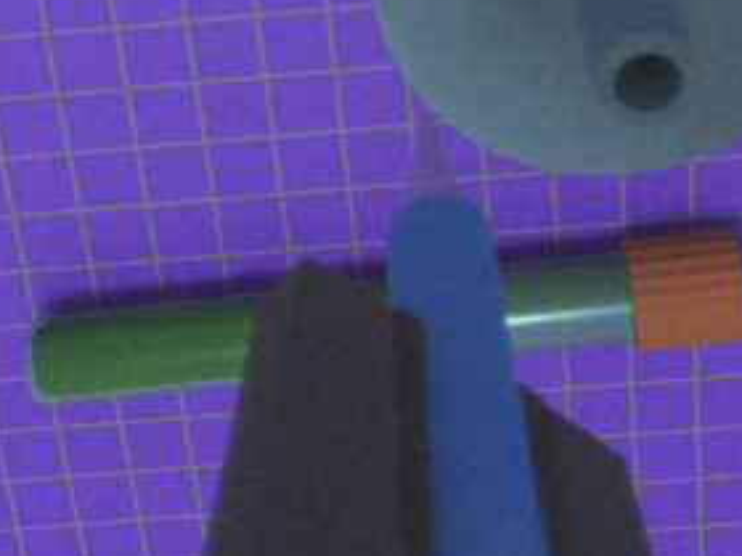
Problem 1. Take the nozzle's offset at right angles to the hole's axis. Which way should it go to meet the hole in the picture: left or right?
Right

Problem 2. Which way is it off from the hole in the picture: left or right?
Left

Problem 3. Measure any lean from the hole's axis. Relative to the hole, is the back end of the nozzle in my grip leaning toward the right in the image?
Yes

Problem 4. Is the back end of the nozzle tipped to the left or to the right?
right

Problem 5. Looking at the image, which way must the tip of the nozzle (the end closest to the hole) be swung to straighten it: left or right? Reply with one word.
right
